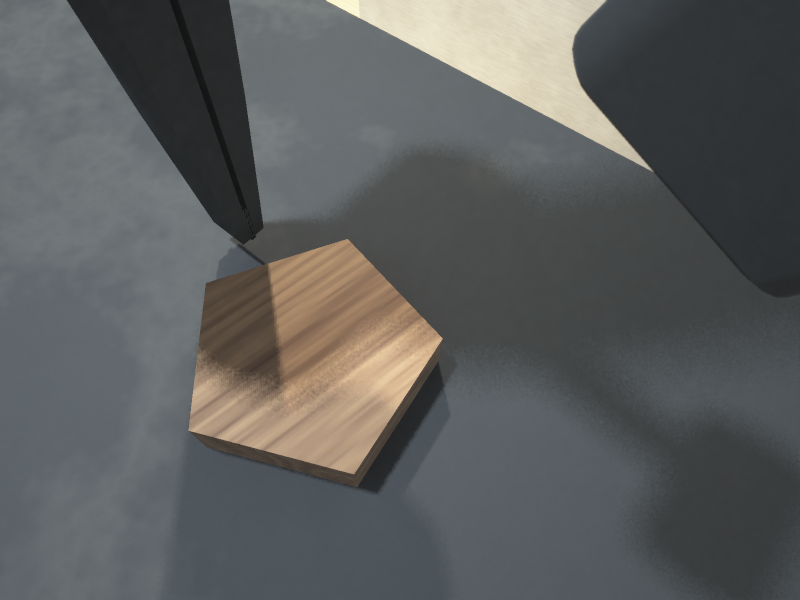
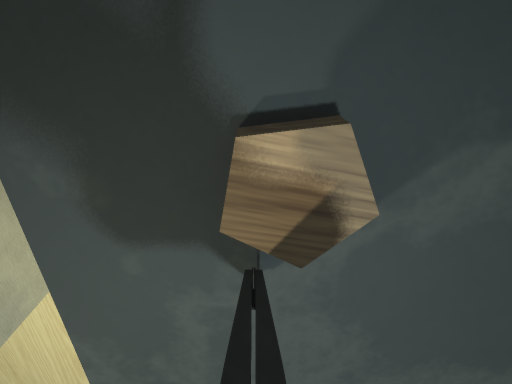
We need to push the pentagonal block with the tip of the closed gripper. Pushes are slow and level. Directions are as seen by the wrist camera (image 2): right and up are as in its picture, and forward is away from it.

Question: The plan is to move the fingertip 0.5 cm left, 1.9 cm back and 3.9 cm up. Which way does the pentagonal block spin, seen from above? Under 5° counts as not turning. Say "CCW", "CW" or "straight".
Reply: CW
